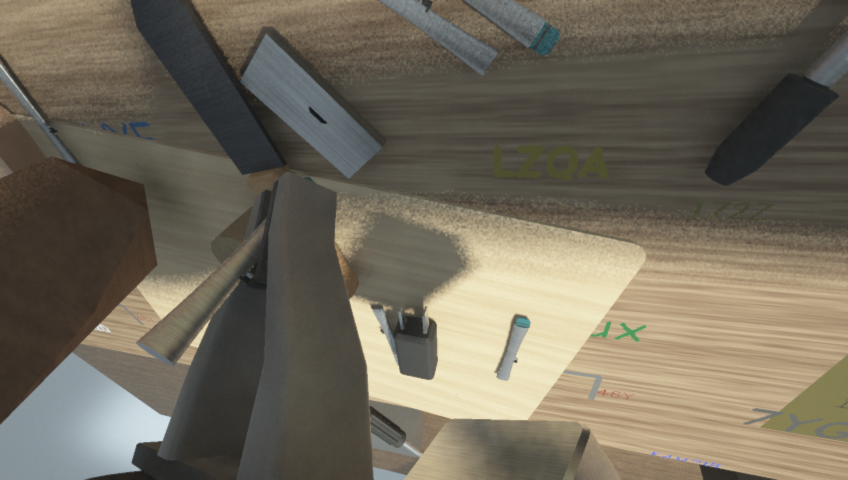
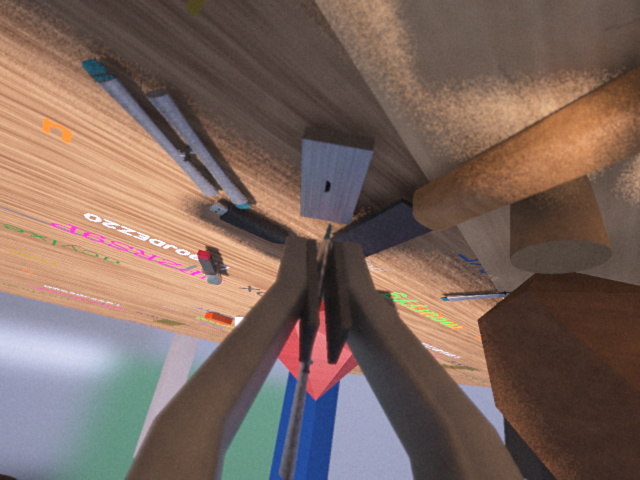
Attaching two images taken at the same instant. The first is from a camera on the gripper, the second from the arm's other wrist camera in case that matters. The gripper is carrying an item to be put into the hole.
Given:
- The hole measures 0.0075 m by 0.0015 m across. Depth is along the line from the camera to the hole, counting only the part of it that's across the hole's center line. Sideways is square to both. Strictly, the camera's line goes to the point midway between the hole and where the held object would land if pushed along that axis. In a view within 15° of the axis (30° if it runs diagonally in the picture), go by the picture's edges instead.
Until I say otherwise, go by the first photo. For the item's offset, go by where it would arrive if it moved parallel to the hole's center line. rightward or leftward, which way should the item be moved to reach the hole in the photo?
leftward

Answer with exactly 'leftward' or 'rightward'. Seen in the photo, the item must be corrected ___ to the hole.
leftward

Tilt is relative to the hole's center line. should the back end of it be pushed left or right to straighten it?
right

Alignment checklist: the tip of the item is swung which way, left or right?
right

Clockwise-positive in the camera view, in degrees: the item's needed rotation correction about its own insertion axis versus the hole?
-5°

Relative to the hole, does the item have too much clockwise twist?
Yes.

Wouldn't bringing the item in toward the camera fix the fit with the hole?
Yes
